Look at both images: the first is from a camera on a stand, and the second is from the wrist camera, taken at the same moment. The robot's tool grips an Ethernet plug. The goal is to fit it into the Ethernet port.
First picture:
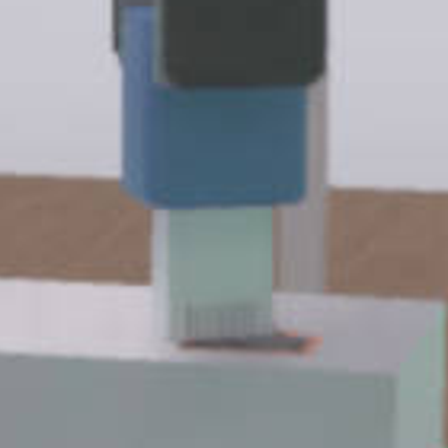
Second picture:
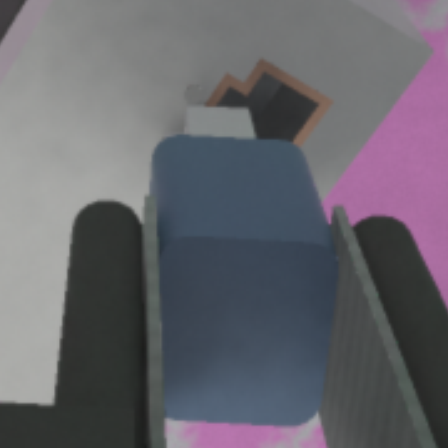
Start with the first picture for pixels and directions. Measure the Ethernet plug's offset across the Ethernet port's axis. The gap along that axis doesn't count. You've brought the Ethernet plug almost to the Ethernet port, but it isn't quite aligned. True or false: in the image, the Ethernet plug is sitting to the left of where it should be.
True

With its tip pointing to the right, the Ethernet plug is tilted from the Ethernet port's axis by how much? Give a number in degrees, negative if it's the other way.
0

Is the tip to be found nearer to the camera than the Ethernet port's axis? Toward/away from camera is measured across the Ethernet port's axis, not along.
no

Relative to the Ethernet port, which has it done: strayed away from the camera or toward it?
away

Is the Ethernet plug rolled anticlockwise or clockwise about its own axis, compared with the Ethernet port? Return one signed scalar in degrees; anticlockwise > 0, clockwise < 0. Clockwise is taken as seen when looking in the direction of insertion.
28
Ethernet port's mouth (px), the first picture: (251, 342)
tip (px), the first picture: (212, 333)
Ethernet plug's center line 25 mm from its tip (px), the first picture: (213, 105)
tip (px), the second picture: (212, 155)
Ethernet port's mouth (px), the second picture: (260, 132)
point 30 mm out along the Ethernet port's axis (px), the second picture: (298, 273)
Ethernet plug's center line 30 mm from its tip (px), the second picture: (236, 302)
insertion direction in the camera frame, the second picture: [0.02, -0.33, 0.94]
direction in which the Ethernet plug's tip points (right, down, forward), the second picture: [0.02, -0.33, 0.94]
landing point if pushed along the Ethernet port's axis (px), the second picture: (212, 155)
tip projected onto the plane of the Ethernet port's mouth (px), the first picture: (212, 334)

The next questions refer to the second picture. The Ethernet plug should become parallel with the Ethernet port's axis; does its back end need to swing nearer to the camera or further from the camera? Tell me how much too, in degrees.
0°
